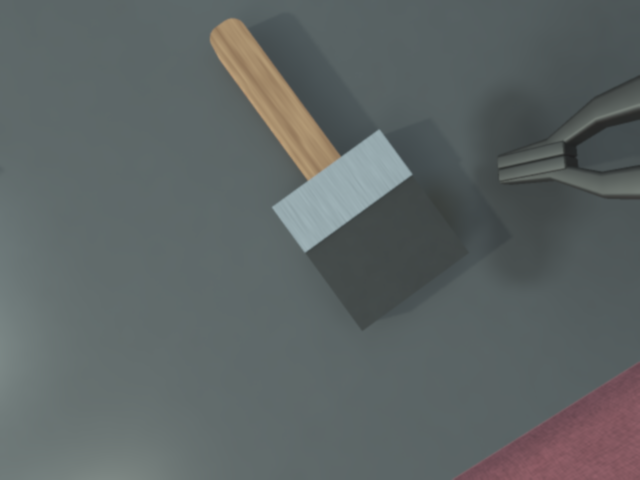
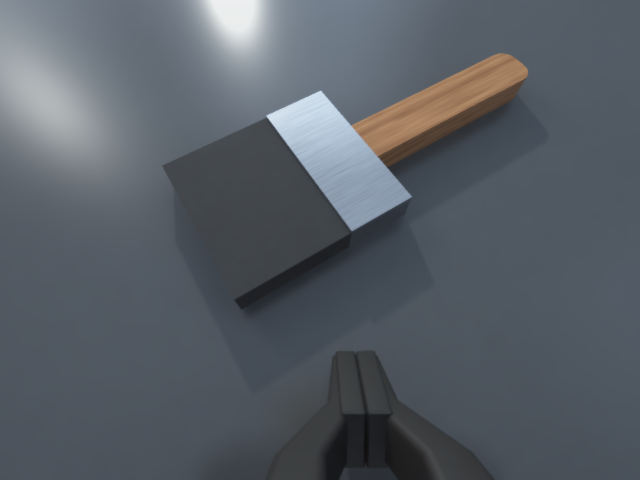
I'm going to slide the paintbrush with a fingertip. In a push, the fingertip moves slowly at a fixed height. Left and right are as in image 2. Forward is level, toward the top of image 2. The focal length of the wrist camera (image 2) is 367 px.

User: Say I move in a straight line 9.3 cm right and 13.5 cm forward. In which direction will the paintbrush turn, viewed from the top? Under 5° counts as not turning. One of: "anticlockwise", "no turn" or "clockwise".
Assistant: no turn
